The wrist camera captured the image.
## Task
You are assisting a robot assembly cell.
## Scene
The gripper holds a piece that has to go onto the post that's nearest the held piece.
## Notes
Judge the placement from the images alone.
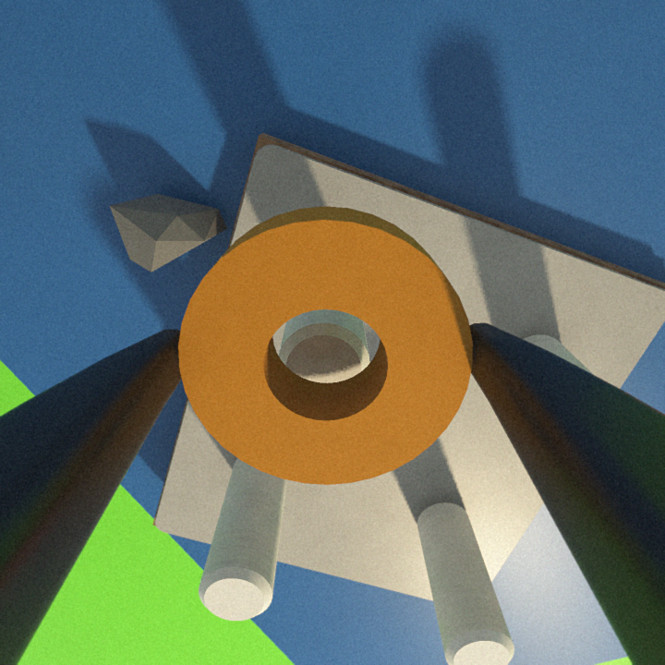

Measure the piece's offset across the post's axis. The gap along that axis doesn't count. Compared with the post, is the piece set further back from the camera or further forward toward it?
Further forward
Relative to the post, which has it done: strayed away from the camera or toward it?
toward
